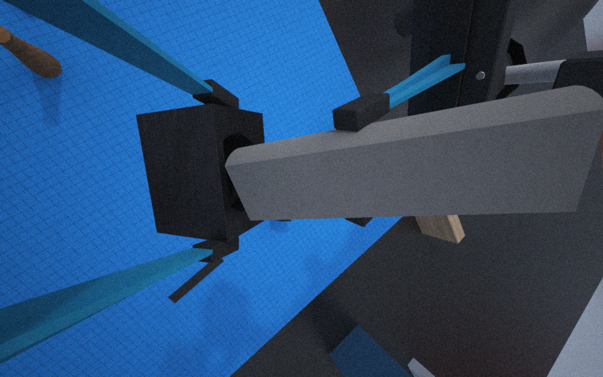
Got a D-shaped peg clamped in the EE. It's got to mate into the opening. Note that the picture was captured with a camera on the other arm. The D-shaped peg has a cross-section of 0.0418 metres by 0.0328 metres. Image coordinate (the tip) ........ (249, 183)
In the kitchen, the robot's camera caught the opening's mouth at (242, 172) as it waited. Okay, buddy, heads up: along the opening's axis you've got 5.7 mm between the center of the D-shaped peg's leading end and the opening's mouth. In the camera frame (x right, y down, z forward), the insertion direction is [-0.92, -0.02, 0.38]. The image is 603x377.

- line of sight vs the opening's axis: 53°
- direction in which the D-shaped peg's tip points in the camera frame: [-0.91, 0.08, 0.40]
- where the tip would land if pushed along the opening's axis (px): (241, 183)
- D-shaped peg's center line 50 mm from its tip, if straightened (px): (334, 185)

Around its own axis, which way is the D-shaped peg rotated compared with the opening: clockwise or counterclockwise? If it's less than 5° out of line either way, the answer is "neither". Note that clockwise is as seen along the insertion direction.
counterclockwise

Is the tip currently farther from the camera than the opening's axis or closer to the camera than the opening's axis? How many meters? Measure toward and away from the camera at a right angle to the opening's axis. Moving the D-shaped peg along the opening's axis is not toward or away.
closer, 0.0018 m

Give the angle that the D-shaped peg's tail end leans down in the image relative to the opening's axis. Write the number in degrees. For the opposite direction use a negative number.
-6

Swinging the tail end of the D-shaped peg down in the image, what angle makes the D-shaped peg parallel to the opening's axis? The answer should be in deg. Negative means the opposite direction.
6

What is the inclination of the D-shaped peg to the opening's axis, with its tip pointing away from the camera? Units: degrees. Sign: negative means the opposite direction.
1
